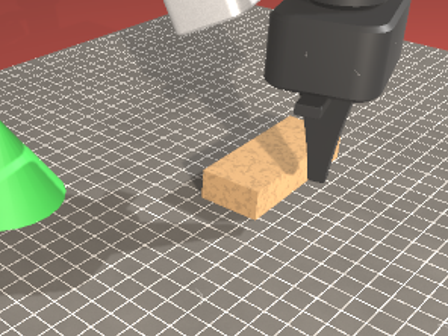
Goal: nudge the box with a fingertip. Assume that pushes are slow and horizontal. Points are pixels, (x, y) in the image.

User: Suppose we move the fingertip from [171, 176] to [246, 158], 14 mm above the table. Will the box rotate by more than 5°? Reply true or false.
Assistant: true
